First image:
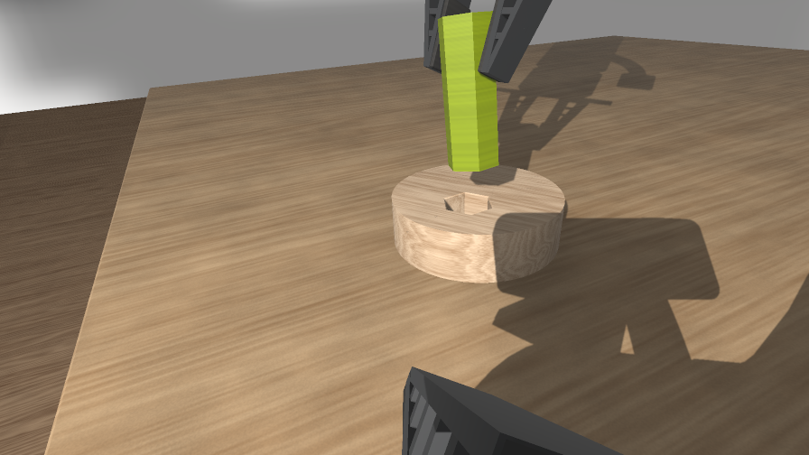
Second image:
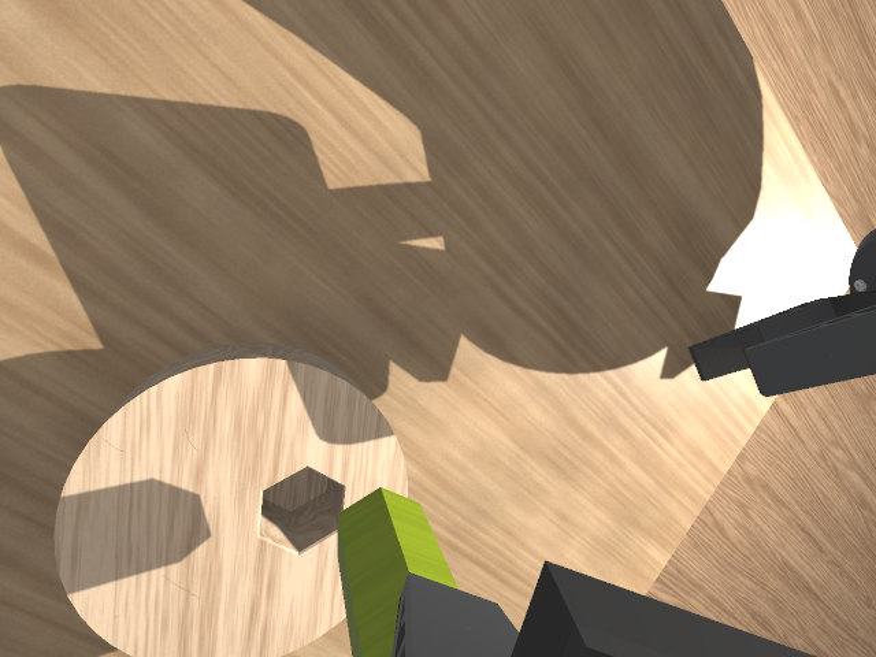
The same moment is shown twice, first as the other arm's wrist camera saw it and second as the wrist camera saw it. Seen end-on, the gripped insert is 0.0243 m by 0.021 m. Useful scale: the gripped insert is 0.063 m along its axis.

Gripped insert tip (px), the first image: [472, 165]
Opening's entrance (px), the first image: [467, 202]
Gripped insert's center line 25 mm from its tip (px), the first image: [470, 110]
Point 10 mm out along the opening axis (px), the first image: [468, 185]
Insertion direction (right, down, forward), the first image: [0.04, 0.88, 0.48]
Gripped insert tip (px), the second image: [379, 529]
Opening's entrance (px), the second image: [302, 511]
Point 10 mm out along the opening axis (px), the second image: [306, 528]
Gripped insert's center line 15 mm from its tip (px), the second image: [391, 570]
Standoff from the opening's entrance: 28 mm
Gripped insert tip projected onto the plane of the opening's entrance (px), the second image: [355, 482]
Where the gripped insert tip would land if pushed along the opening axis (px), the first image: [471, 217]
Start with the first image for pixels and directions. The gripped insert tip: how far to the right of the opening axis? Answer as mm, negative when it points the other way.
2
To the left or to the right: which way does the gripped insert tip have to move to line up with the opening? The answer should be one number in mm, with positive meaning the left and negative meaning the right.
2
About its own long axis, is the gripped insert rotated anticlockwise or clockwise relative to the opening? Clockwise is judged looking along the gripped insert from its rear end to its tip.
Anticlockwise
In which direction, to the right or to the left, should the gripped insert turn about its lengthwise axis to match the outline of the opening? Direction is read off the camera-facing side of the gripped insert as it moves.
Left
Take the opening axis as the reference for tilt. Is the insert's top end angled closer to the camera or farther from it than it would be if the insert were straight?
It's angled farther from the camera.
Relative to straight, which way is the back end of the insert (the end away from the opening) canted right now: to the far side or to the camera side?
Far side
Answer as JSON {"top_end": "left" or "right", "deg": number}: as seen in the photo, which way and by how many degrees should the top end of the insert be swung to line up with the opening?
{"top_end": "right", "deg": 5}
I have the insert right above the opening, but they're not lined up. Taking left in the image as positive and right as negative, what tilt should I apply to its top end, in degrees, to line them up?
-5°
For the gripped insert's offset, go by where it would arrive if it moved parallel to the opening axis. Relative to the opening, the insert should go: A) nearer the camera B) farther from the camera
B
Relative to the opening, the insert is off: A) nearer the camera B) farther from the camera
A
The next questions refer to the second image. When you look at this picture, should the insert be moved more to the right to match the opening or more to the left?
left
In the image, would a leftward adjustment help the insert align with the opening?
Yes
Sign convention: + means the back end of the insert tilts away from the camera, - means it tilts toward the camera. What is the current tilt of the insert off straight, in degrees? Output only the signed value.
+5
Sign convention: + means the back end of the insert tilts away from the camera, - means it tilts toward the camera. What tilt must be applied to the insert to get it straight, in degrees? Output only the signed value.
-5
